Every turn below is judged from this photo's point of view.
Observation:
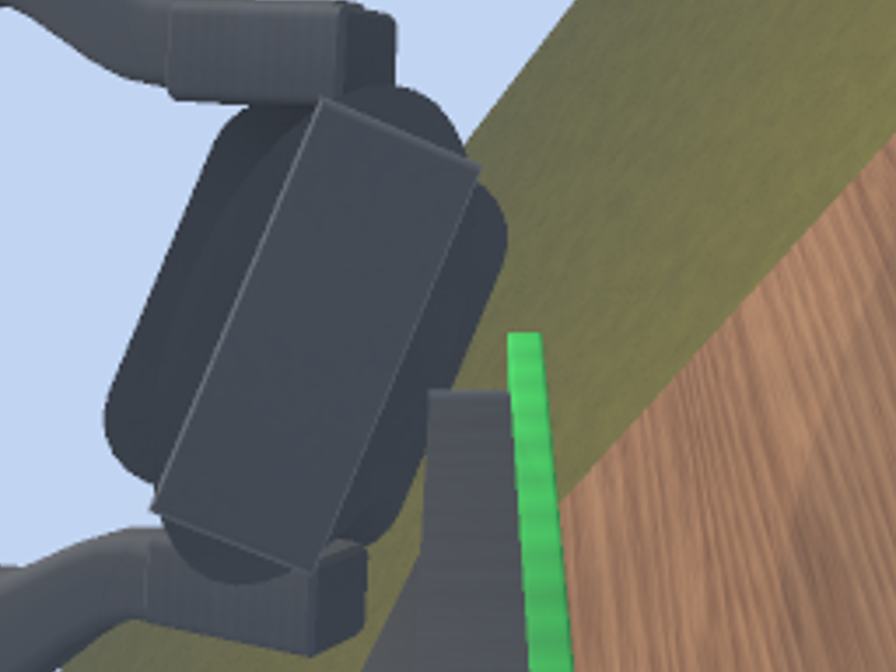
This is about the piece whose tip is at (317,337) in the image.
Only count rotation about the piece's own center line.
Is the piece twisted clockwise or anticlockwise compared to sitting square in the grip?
Clockwise
